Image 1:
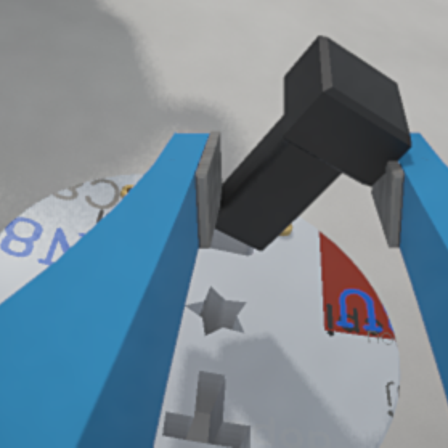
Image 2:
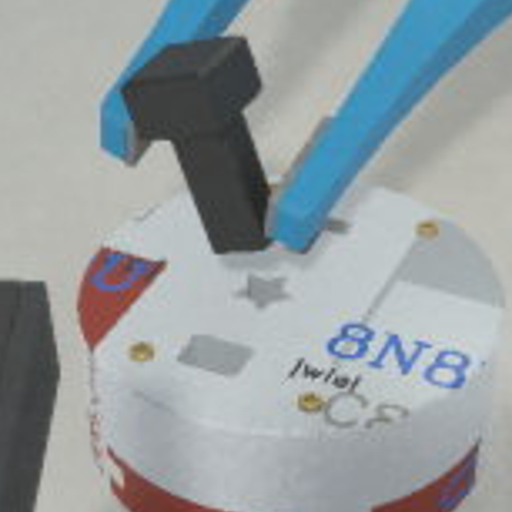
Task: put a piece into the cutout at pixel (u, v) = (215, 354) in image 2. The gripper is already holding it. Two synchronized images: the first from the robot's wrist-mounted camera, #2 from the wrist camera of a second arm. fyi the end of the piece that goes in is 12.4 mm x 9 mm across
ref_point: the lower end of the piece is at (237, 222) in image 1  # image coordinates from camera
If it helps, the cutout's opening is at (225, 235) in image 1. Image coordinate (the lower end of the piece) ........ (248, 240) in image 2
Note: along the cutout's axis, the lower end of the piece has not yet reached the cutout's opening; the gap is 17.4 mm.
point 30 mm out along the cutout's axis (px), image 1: (260, 127)
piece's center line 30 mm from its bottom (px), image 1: (339, 115)
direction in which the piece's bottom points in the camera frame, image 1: [-0.58, 0.70, 0.41]
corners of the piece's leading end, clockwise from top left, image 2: (231, 230), (286, 226), (266, 251), (210, 254)
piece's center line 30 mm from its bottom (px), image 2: (195, 95)
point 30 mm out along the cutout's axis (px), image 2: (210, 222)
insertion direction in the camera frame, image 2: [-0.02, 0.77, 0.64]
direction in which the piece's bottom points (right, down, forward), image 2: [0.29, 0.82, 0.49]
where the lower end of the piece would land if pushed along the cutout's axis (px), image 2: (249, 313)
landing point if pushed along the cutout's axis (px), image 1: (218, 282)

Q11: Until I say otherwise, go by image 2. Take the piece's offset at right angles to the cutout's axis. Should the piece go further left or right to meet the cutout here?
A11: left

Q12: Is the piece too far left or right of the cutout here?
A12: right

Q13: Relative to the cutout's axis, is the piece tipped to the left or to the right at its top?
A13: left

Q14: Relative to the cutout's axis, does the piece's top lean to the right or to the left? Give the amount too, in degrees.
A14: left, 17.4°

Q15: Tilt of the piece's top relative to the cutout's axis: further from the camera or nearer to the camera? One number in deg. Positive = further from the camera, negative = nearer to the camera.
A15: 10.4

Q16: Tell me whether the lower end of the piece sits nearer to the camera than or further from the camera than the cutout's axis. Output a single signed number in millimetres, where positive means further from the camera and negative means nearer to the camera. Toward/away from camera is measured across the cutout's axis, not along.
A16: 12.1
